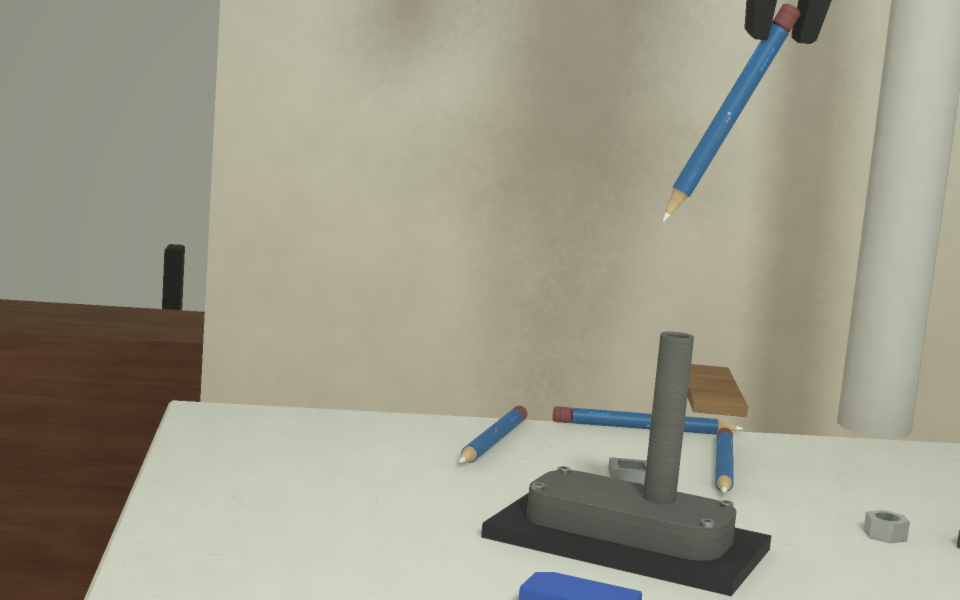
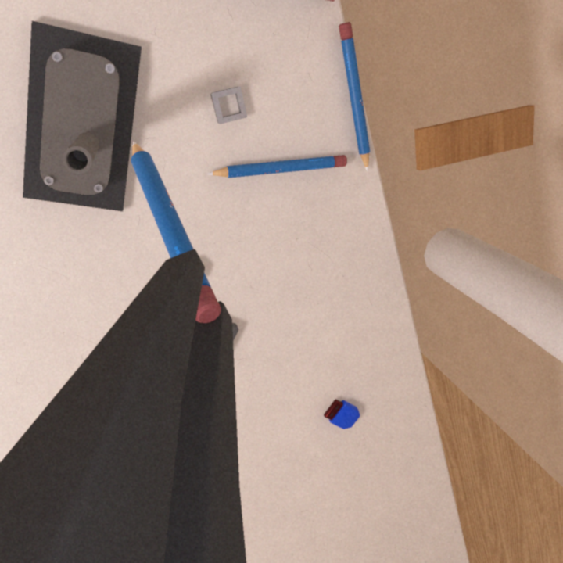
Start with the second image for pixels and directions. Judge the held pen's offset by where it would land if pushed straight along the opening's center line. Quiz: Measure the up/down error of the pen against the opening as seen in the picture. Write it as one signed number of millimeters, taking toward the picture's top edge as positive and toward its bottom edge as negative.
+12.0 mm
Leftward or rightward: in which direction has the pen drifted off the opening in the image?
Rightward
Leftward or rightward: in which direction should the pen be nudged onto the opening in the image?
Leftward
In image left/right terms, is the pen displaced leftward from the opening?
No
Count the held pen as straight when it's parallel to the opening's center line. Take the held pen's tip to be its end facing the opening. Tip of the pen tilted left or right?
Left
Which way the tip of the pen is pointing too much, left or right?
It points too much to the left.
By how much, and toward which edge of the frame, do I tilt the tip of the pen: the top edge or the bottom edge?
24.3° toward the bottom edge
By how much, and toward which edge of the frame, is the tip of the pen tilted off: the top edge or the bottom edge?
24.3° toward the top edge
